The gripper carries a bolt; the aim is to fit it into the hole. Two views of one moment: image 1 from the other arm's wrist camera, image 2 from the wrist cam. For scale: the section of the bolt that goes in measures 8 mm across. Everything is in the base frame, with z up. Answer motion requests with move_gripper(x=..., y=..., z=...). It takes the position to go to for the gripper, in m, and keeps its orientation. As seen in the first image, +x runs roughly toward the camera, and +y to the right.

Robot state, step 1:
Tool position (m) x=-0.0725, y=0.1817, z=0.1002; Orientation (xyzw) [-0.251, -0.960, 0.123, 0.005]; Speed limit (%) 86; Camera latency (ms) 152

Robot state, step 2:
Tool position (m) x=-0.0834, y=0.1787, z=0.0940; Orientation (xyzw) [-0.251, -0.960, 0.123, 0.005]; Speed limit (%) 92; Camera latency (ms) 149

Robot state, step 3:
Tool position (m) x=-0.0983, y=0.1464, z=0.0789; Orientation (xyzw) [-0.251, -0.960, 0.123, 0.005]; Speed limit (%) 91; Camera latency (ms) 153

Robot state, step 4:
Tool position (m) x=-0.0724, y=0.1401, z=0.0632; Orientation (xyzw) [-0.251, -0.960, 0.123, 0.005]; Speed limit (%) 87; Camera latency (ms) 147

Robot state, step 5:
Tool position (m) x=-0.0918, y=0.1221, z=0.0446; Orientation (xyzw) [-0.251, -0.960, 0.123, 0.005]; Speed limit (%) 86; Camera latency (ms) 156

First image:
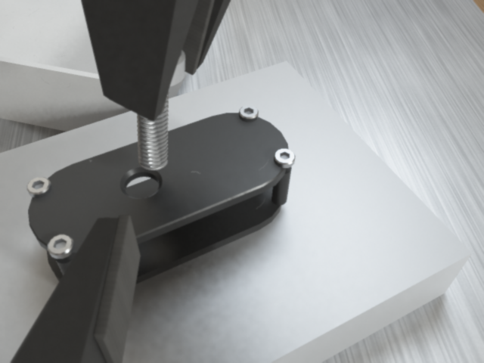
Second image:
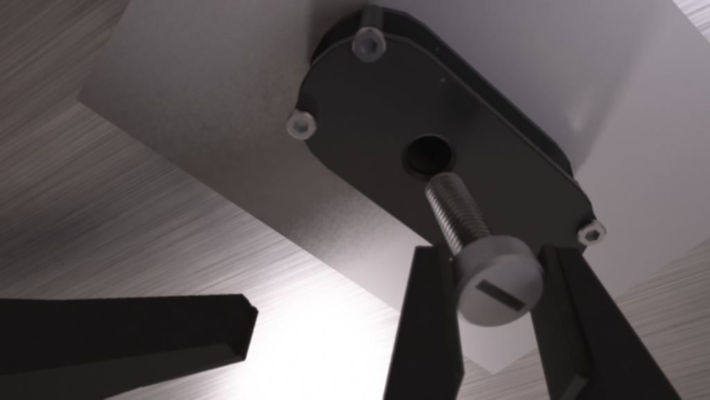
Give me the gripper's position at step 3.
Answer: x=-0.0983, y=0.1464, z=0.0789

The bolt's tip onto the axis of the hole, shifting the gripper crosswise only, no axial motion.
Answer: move_gripper(x=-0.0907, y=0.1181, z=0.0446)
